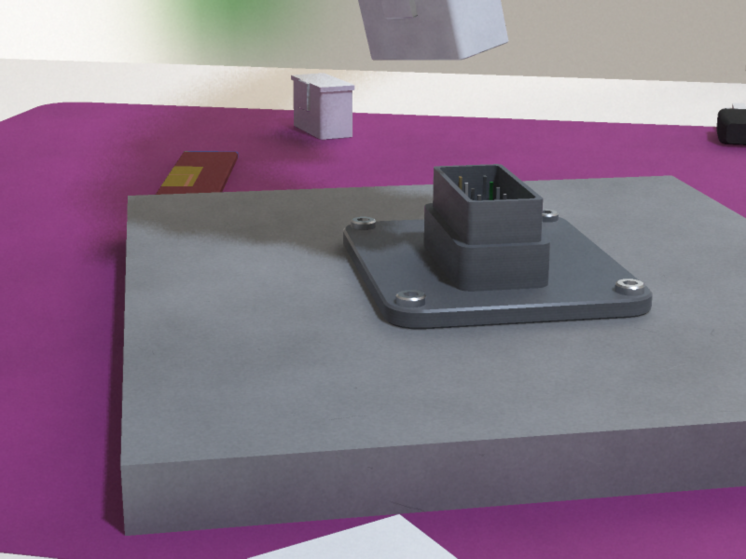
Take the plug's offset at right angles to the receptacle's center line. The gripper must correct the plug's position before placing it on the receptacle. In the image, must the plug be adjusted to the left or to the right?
To the right
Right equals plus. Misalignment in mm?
-11.5 mm
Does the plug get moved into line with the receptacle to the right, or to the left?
right
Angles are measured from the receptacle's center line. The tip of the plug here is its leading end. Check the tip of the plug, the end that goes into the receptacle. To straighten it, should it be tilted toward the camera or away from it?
Toward the camera
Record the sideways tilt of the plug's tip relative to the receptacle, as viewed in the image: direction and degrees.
Right, 13.1°
